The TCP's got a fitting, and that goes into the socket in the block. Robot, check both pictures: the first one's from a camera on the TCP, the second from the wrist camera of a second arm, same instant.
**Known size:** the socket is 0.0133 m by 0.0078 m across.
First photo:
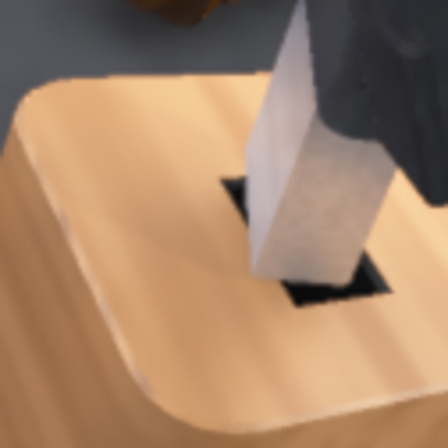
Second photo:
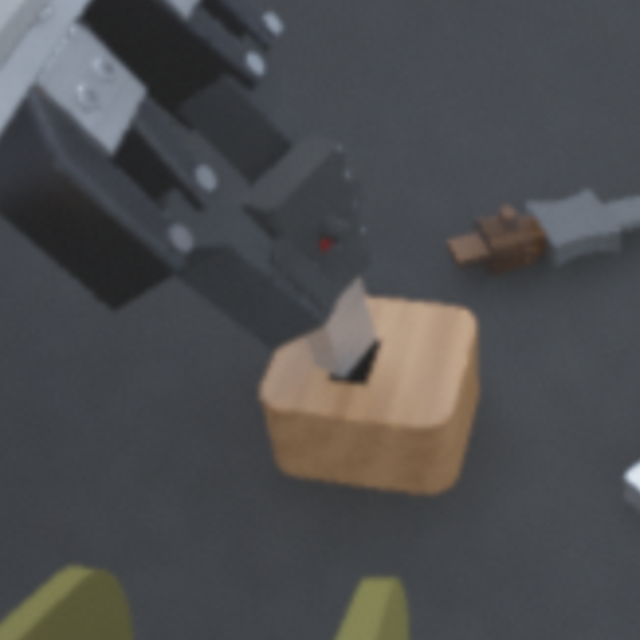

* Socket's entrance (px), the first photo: [305, 234]
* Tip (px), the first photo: [292, 219]
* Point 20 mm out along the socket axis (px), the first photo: [397, 28]
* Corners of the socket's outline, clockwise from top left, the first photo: [227, 182], [310, 175], [384, 288], [298, 301]
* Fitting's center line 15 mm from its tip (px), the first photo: [349, 75]
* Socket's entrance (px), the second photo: [355, 359]
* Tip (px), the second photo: [346, 353]
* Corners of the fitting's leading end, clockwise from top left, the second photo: [350, 329], [375, 338], [343, 377], [317, 367]
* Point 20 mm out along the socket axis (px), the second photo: [346, 289]
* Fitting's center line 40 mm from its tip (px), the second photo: [302, 210]
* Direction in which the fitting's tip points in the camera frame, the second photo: [0.09, 0.68, 0.73]
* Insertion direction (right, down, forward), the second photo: [-0.02, 0.72, 0.69]
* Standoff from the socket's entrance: 1.7 mm
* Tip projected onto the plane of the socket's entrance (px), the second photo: [347, 358]
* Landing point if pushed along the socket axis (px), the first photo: [285, 236]
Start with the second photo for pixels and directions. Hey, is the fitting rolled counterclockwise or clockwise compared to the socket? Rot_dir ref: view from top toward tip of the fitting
Clockwise
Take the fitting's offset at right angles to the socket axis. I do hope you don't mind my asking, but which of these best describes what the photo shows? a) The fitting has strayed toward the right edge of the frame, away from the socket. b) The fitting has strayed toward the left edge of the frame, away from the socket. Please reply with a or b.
b
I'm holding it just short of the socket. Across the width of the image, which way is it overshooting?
To the left.
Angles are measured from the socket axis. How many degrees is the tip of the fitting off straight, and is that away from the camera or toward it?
2°, away from the camera
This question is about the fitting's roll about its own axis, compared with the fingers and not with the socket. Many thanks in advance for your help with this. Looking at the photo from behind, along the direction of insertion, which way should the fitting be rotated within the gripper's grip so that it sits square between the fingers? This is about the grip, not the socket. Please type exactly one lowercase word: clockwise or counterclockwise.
counterclockwise
